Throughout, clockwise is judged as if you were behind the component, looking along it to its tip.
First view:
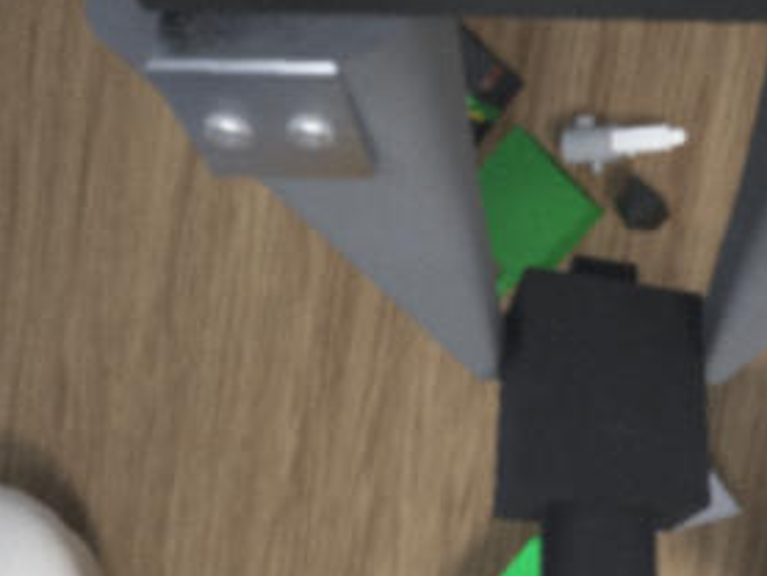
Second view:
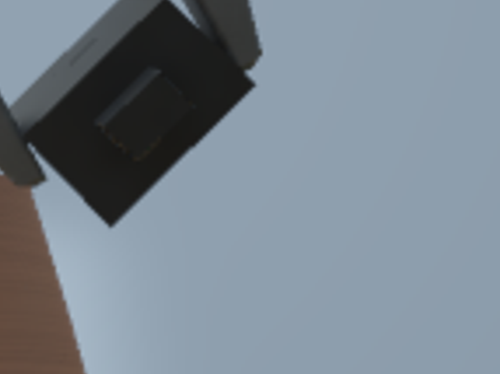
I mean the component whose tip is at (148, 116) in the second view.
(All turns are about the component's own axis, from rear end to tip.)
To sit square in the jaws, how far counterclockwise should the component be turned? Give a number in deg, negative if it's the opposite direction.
+15
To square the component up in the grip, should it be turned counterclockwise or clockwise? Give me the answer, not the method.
counterclockwise
